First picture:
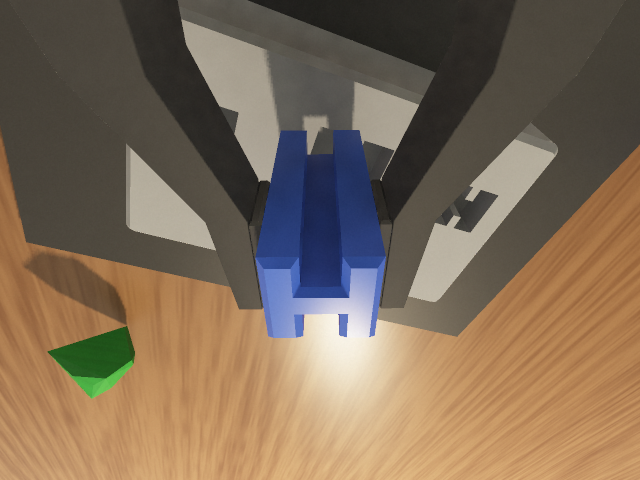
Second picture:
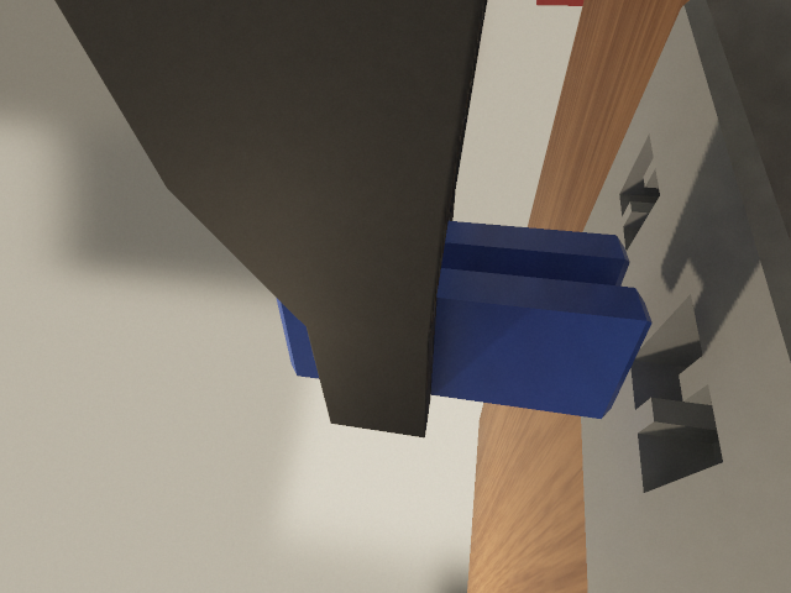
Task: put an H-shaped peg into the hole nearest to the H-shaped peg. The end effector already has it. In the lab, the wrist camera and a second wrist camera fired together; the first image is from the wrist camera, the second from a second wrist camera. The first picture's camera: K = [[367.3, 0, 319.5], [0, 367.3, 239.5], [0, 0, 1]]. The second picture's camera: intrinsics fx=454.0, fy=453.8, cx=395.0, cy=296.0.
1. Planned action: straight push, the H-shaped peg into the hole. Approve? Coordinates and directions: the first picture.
Not yet. Twist the H-shaped peg 19.2° clockwise, as seen from its back end. Move the H-shaped peg 5.6 mm right and 6.3 mm farther from the camera. Then guide it straight in.
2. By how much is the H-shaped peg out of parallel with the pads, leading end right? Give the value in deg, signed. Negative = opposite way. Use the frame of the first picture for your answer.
+0.2
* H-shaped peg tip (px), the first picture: (320, 163)
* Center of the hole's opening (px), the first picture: (343, 172)
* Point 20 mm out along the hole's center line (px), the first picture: (348, 218)
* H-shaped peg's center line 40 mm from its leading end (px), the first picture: (321, 291)
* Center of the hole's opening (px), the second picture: (665, 399)
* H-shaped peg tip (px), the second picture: (618, 326)
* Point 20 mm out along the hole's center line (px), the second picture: (503, 377)
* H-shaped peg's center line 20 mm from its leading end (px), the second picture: (462, 308)
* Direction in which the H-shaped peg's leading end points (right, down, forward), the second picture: [0.98, 0.11, -0.15]
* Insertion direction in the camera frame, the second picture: [0.98, 0.11, -0.14]
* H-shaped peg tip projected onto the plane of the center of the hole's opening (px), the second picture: (670, 332)
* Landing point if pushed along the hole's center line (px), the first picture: (320, 151)
